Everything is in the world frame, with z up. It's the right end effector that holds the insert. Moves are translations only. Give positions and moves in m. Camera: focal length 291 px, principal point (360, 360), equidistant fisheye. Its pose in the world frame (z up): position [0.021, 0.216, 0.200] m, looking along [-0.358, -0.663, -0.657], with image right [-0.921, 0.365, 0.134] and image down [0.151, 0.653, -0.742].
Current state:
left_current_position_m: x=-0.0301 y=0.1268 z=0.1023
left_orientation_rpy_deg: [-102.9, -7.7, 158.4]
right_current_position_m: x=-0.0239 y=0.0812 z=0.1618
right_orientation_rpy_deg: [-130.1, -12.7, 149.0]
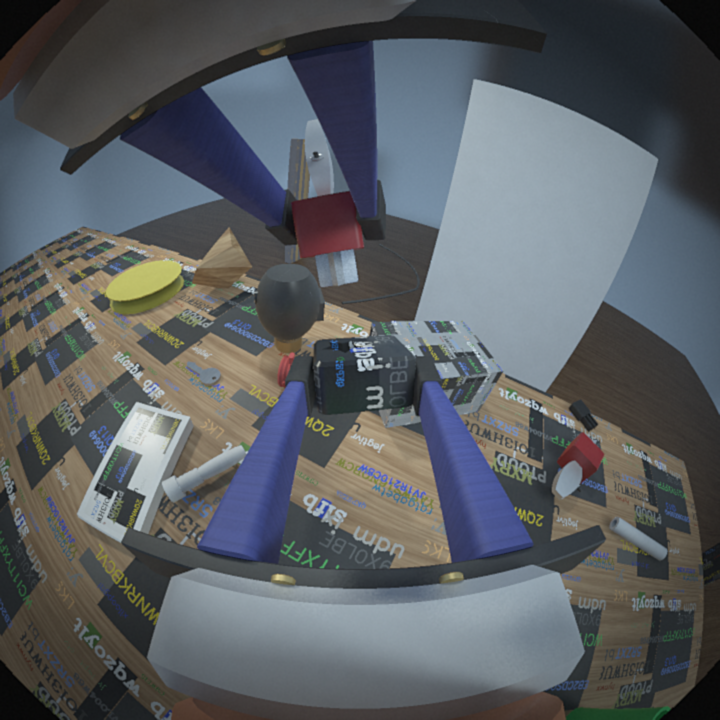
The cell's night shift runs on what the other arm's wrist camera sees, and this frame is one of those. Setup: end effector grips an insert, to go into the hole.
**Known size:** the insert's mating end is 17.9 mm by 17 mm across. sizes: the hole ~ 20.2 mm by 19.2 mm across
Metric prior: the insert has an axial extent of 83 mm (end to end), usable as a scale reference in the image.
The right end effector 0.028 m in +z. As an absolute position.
x=-0.0239 y=0.0812 z=0.1898

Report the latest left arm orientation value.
[-102.9, -7.7, 158.4]
